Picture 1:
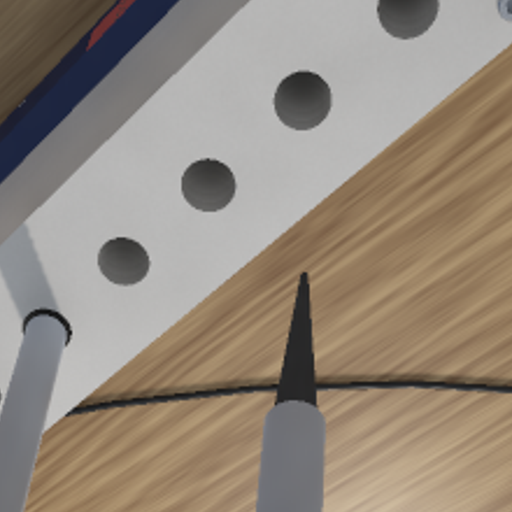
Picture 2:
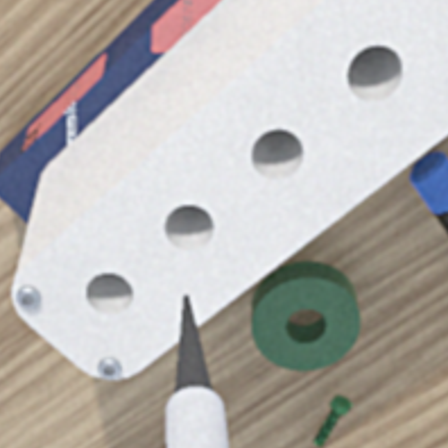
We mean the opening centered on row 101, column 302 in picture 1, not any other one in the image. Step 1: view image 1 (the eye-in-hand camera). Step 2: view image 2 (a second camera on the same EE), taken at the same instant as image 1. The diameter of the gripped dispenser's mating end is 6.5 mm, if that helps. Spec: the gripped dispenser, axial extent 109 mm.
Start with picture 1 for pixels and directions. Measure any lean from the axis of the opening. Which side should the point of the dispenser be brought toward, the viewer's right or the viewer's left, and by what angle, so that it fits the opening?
The viewer's left, 4°
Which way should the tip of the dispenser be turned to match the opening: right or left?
Left
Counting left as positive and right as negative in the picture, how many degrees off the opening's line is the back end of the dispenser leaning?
4°
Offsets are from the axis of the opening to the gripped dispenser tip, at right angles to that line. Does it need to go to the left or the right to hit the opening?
right
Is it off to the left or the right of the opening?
left
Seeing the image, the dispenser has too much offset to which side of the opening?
The left
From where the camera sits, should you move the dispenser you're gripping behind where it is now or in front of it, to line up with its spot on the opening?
In front
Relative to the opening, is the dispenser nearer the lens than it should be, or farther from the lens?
Farther
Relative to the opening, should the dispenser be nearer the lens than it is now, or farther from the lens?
Nearer
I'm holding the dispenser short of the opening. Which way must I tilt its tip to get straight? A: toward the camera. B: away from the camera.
B
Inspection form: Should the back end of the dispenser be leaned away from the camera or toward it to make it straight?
The back end should be leaned 5° toward the camera.
